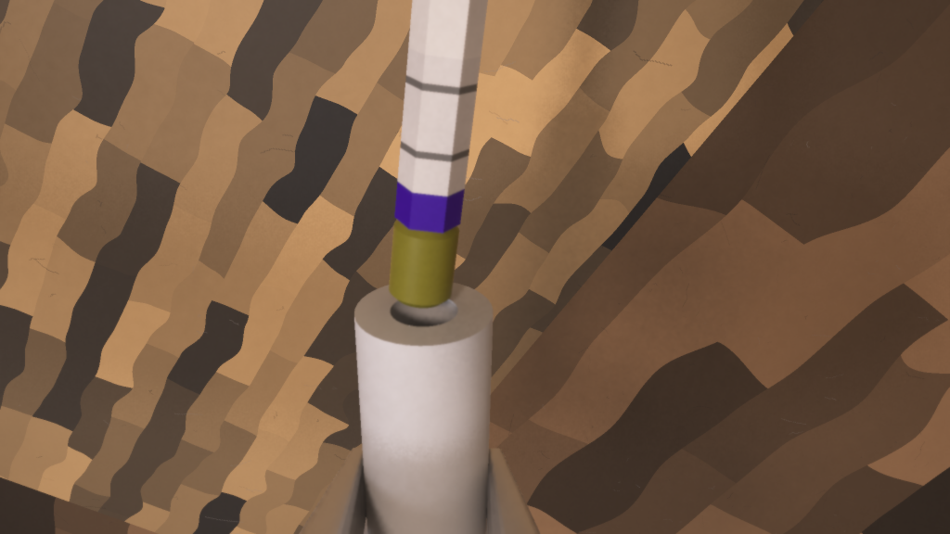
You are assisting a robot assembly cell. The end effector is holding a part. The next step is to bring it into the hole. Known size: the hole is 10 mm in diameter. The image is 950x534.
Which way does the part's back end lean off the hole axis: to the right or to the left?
right
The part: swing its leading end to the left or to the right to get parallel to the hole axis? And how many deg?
right, 6°
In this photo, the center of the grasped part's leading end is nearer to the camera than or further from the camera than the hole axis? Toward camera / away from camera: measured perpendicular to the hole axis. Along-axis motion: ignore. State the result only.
further
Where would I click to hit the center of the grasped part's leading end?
(419, 296)
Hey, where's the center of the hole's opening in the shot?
(424, 310)
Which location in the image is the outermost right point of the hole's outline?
(457, 309)
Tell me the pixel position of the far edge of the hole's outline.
(423, 294)
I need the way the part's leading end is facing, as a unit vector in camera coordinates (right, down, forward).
[-0.12, 0.90, 0.41]
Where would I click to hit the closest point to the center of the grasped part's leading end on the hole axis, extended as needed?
(423, 300)
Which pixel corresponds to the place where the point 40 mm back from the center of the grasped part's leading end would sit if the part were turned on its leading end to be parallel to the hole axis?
(414, 10)
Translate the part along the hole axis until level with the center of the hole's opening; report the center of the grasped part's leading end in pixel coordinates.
(419, 305)
